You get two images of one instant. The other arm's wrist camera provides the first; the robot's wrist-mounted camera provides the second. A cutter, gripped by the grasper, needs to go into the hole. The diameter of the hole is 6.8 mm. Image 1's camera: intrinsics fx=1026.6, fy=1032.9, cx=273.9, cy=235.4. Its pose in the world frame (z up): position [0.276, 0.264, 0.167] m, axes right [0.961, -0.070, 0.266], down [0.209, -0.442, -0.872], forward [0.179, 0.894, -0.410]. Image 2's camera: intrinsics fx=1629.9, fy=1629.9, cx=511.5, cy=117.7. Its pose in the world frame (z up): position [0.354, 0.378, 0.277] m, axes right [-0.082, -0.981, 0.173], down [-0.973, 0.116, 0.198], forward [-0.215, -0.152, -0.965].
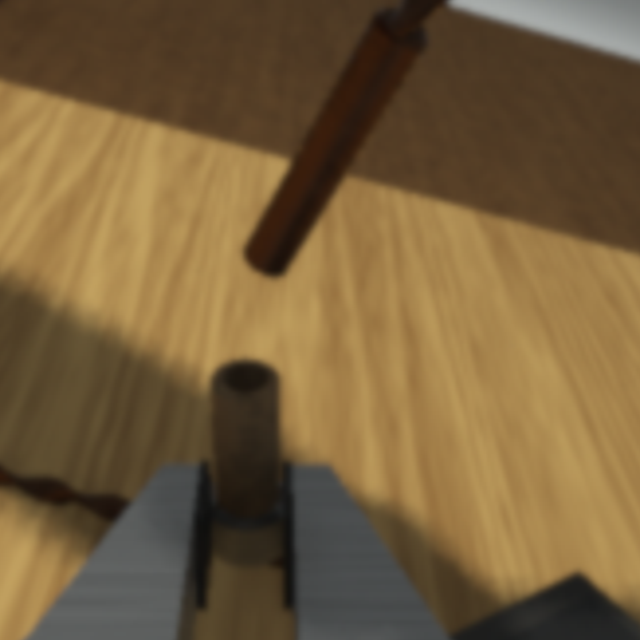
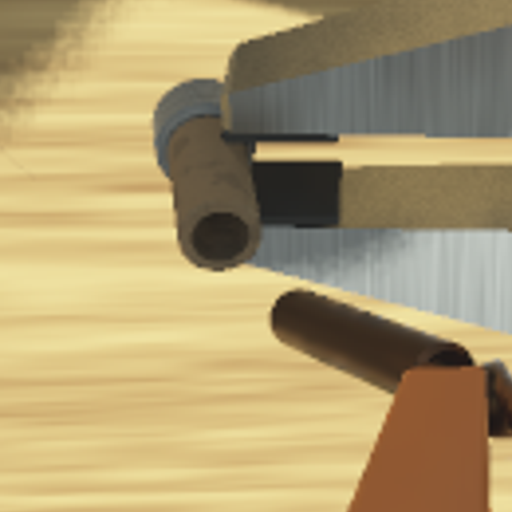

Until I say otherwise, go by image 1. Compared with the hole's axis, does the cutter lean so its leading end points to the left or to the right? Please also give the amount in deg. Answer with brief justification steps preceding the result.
Leading end at [264, 261]
30 mm back along its center line: [372, 77]
If it were straight, that would be at [262, 24]
The difference has a component of 106.2 px to the right
At about 9.3 px/mm, that's 106.2 / 9.3 = 11.4 mm
Its rear end leans asin(11.4 / 30) = 22° that way, so its leading end points to the left
=> left, 22°
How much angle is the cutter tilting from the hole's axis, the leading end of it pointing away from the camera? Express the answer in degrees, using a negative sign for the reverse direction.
16
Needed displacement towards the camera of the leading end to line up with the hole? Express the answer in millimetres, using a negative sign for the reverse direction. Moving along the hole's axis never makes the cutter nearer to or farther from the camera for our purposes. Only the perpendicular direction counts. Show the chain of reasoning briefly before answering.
Image 1: leading end at [264, 261], hole at [245, 377]
Image 2: leading end at [296, 317], hole at [220, 237]
Let g be the gap along the axis, d the offset away from image 1's camera, and s the offset to the right in image 1
s ≈ 2.6 mm
In image 1 it looks 14.1 mm out along the axis: 0.8 g + 0.6 d - 0.01 s = 14.1
In image 2 it looks 6.4 mm across the axis (right is positive): -1.0 d + 0.07 s = 6.4
Solving: g = 22.3 mm, d = -6.2 mm
=> -6.2
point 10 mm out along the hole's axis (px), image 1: [244, 317]
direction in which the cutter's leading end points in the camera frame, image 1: [-0.39, 0.66, 0.65]
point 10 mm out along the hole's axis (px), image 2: [228, 282]
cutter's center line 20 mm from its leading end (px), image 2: [369, 347]
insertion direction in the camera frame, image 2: [-0.24, -0.45, 0.86]
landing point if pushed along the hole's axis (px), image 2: [272, 211]
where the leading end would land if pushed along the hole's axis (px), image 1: [264, 405]
